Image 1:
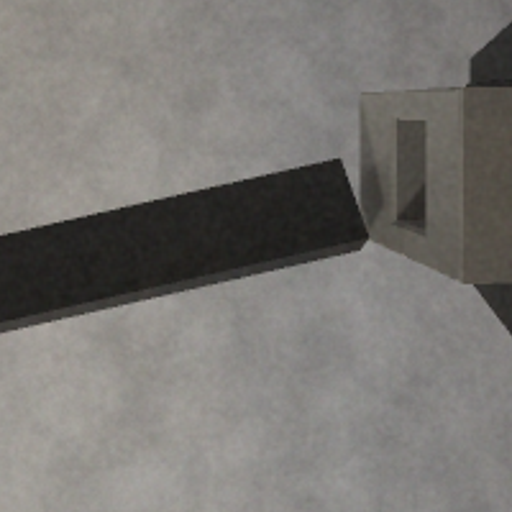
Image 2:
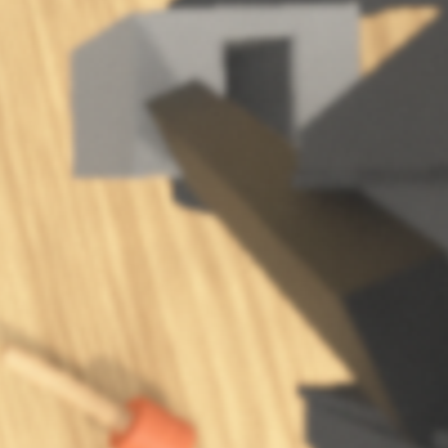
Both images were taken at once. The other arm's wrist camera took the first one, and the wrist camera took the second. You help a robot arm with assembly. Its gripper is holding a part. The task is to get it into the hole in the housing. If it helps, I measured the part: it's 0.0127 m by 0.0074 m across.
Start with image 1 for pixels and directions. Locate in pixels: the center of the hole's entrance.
(407, 172)
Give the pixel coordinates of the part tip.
(350, 204)
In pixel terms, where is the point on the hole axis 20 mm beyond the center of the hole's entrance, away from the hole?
(264, 173)
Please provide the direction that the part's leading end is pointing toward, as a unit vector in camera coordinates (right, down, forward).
[0.98, -0.22, 0.01]
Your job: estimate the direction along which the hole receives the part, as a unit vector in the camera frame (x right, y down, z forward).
[1.00, 0.00, 0.09]
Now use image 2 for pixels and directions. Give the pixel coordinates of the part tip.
(190, 130)
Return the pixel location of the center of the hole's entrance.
(259, 88)
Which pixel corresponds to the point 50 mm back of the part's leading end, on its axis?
(289, 222)
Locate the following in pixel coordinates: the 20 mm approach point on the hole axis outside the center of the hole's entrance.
(313, 74)
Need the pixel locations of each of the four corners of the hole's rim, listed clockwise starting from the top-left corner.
(223, 37), (292, 34), (294, 139), (225, 141)
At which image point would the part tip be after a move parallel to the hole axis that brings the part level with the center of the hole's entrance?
(182, 131)
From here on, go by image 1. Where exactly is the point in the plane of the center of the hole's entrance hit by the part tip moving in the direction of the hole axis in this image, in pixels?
(375, 204)
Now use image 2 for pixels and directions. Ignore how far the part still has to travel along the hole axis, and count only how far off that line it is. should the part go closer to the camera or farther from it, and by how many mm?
farther from the camera, 11.3 mm
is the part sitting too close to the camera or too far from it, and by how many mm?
too close to the camera, 11.3 mm
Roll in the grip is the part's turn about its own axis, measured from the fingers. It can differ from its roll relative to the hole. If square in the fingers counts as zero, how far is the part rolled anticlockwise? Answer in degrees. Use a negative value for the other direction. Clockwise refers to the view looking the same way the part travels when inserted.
27
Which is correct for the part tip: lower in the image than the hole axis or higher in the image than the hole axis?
lower
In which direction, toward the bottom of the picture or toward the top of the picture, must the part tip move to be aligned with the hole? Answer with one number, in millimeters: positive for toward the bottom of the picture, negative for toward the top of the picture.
-3.7
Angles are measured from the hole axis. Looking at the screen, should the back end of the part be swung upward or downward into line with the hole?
upward
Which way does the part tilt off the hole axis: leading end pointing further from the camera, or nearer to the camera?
further
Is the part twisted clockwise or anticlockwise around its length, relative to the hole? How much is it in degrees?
anticlockwise, 27°
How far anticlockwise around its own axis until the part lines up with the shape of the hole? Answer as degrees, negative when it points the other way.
-27
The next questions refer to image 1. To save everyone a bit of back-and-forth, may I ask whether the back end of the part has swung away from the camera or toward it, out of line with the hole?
Away
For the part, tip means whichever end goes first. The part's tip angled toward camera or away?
toward
